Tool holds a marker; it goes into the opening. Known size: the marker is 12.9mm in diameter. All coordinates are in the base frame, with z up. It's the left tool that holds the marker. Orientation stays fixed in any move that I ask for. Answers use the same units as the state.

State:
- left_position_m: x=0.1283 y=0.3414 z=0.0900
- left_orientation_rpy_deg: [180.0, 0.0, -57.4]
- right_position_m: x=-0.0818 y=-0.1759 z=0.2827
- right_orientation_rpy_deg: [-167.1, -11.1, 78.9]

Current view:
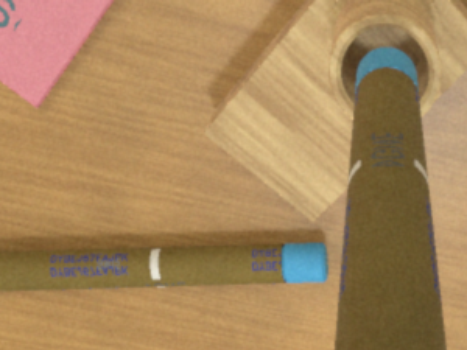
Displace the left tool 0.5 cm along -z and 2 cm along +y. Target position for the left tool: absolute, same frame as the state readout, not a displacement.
x=0.1283 y=0.3614 z=0.0850
